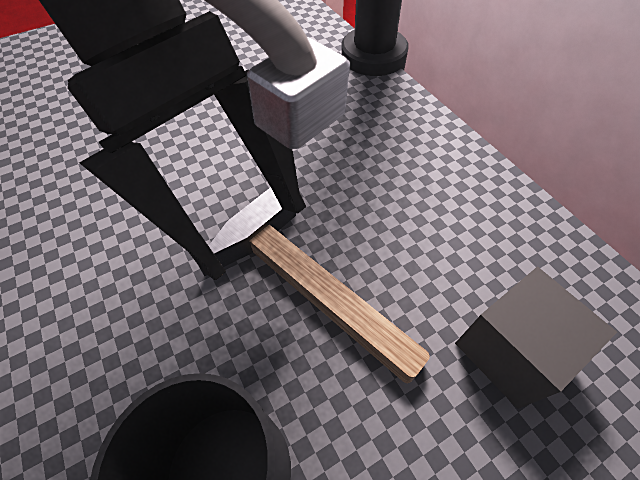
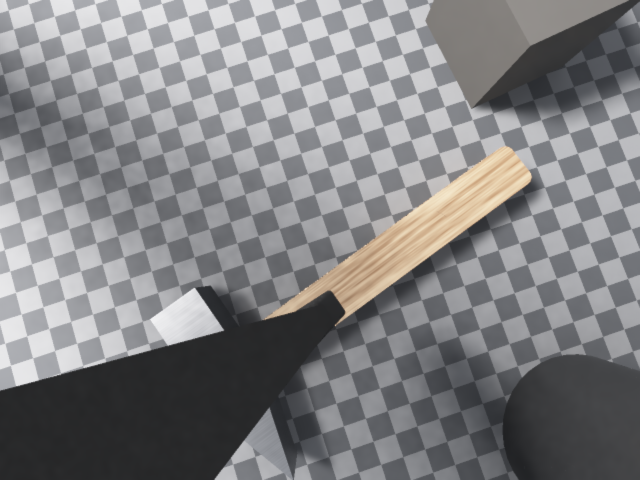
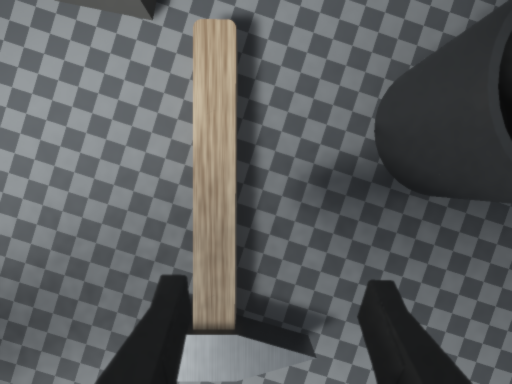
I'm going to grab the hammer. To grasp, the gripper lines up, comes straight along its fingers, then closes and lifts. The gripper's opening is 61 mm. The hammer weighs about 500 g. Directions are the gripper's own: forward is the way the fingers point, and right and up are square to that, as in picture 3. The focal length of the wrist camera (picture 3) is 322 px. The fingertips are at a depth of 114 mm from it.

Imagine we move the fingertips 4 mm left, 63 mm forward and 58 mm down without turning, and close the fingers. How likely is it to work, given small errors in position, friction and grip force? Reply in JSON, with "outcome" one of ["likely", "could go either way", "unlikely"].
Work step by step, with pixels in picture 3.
Open fingertips: [207, 276] and [306, 279]
Their height above the table: 9 mm
Way in: a finger hits the hammer at [193, 311].
Answer: {"outcome": "unlikely"}

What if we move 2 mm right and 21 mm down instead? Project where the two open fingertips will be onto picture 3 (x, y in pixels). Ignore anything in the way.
[197, 332] and [354, 335]

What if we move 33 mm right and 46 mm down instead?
[275, 369] and [415, 372]
